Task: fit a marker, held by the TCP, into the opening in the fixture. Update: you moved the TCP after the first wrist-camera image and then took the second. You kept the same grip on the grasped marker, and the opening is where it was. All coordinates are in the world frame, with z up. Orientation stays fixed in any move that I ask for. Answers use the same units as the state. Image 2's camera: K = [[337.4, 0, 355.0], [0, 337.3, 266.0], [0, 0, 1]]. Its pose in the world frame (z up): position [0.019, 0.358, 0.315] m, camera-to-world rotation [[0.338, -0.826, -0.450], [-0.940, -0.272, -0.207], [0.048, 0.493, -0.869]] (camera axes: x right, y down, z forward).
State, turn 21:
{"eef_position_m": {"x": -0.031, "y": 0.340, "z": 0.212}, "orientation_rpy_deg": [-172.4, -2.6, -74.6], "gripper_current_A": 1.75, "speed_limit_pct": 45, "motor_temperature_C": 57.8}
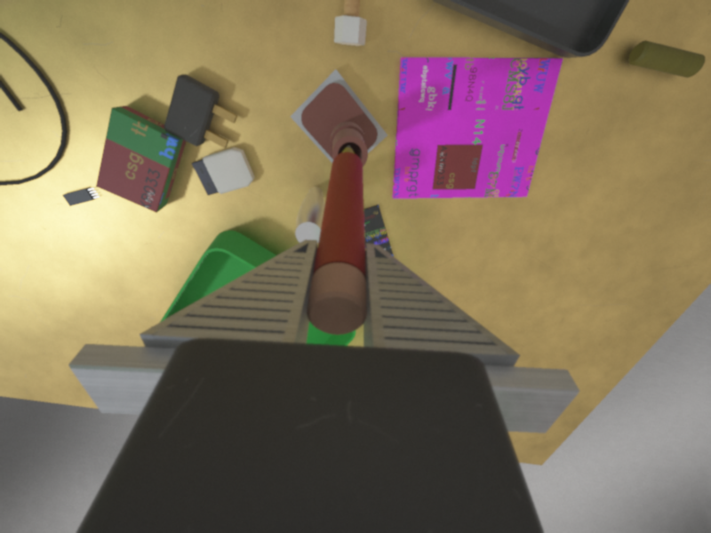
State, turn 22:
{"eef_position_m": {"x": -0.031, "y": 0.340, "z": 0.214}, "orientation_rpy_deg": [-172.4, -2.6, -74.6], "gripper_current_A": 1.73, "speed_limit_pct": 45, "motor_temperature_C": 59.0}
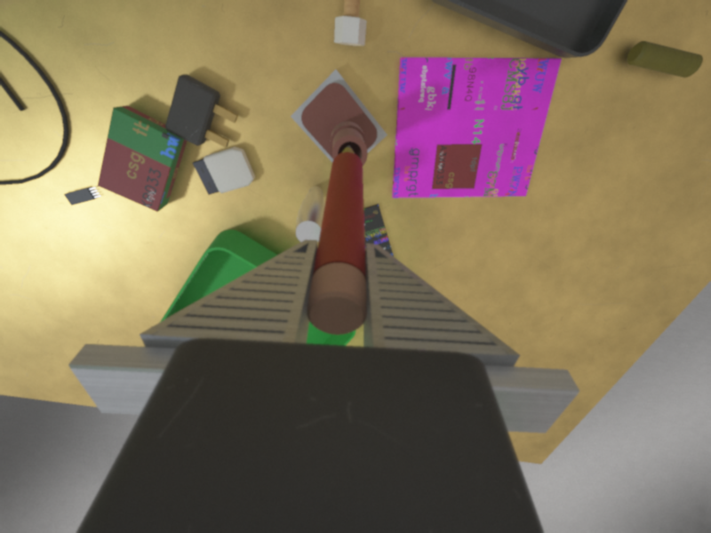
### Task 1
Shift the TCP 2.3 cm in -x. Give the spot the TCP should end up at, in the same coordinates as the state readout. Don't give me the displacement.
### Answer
{"x": -0.054, "y": 0.340, "z": 0.214}

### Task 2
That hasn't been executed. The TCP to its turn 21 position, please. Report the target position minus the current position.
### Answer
{"x": 0.000, "y": 0.000, "z": -0.002}
